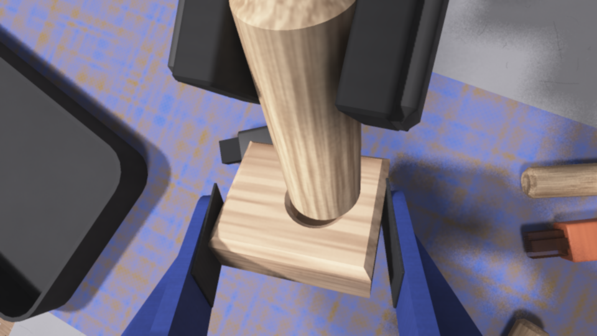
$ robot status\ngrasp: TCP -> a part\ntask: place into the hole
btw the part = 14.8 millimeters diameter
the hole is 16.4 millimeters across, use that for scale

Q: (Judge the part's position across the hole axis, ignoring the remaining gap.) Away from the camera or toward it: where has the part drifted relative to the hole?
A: Toward it
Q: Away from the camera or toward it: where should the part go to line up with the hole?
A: Away from it
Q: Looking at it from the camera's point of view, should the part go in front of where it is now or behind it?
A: behind
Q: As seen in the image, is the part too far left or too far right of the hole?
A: Too far right
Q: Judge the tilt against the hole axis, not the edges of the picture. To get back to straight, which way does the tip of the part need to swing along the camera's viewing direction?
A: Toward the camera
